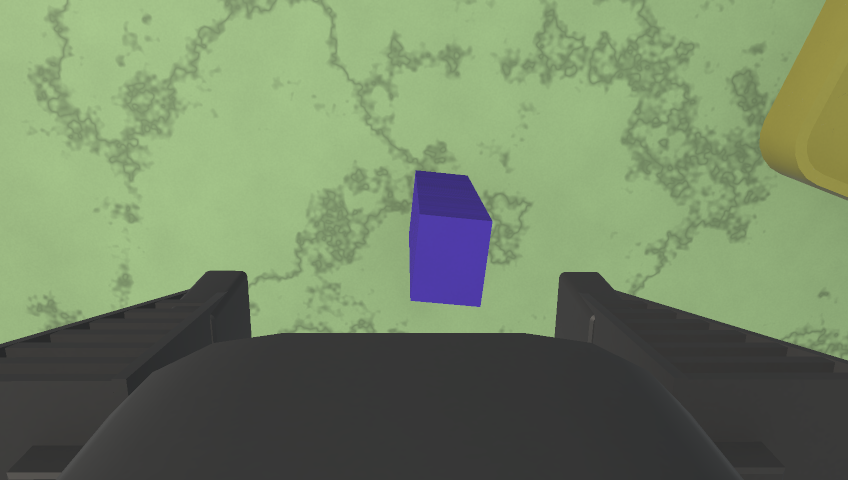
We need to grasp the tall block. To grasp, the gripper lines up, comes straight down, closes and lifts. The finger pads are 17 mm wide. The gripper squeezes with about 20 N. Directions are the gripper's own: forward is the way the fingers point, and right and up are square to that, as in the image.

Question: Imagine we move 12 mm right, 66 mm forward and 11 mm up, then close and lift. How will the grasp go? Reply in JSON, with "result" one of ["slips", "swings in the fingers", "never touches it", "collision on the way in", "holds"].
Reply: {"result": "holds"}

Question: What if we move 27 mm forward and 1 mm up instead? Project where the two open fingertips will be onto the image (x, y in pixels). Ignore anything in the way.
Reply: (277, 269) and (530, 270)

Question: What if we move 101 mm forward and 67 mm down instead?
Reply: (323, 371) and (483, 371)

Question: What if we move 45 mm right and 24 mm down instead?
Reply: (466, 417) and (750, 415)

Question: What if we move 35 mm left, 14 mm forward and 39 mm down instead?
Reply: (129, 442) and (389, 441)

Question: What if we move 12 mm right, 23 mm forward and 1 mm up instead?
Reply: (321, 275) and (581, 276)

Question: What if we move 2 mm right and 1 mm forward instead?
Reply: (261, 314) and (562, 314)

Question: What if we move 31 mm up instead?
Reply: (240, 167) and (566, 170)

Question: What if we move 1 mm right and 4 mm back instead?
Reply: (249, 323) and (562, 323)
